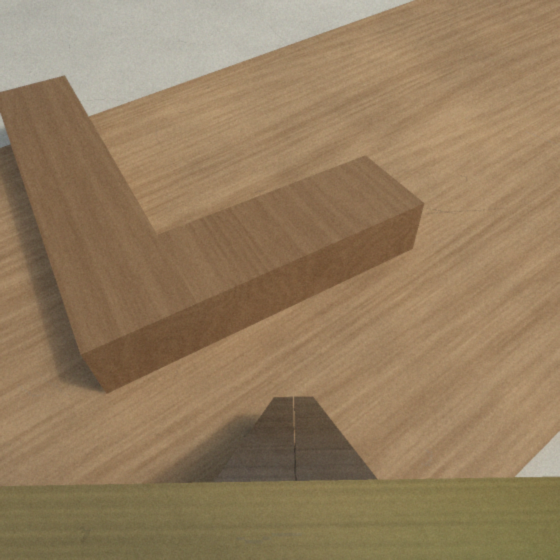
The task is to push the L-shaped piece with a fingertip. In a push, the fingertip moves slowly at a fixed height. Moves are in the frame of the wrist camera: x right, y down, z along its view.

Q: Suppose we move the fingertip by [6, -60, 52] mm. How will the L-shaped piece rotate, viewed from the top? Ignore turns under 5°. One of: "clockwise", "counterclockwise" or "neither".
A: counterclockwise

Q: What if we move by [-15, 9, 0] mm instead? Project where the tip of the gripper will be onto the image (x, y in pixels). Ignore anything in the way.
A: [228, 463]
